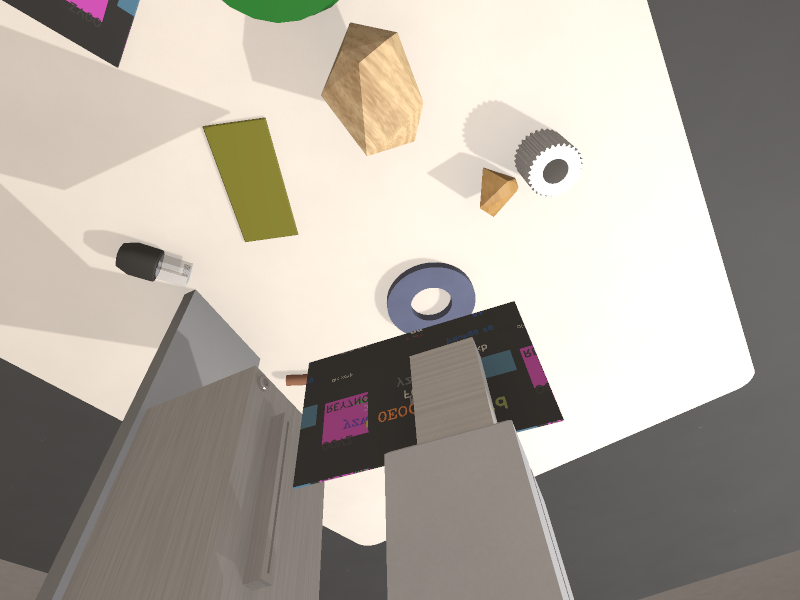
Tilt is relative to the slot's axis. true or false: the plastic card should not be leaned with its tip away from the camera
false
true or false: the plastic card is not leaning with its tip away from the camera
true
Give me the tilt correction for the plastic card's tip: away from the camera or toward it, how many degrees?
Away from the camera, 2°
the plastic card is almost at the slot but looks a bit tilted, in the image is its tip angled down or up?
its tip is angled up.
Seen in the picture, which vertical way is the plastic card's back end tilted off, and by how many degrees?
Down, 4°
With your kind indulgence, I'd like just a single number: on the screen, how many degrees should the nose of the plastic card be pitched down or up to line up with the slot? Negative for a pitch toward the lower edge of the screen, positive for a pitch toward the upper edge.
-4°
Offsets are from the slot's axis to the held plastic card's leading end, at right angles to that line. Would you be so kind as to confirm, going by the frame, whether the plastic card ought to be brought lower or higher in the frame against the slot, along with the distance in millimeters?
Lower, 19 mm
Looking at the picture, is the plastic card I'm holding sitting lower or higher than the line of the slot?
higher
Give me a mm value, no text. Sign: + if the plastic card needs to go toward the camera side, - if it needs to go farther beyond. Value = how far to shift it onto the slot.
9
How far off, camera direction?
9 mm too far from the camera.
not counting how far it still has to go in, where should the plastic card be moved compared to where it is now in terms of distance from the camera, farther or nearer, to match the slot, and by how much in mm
nearer, 9 mm
